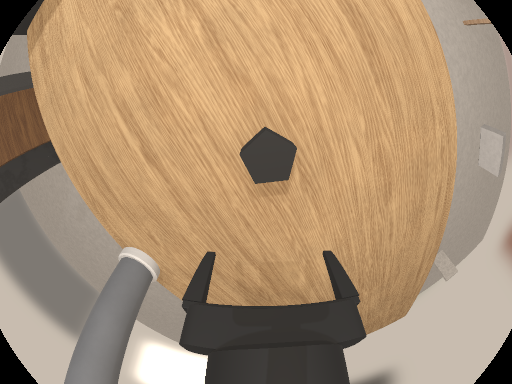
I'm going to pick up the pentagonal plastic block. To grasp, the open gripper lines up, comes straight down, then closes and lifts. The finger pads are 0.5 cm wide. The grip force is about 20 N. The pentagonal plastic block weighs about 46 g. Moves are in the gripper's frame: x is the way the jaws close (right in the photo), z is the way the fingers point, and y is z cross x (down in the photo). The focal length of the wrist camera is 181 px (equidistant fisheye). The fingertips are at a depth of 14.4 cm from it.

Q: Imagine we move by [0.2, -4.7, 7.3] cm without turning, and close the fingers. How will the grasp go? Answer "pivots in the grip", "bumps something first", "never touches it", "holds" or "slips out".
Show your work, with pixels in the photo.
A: Open fingertips: [225, 169] and [312, 169]
Their height above the table: 1.3 cm
Way in: clear.
The fingers overlap it by 1.3 cm from their tips.
Width at the pads: 4.0 cm
Once gripped, the pads press on it about 20° from head-on.
Weight: about 46 g
Center of mass: [268, 155], 1.4 cm horizontally from the middle of where it's gripped
The pads can hold that.
Answer: holds
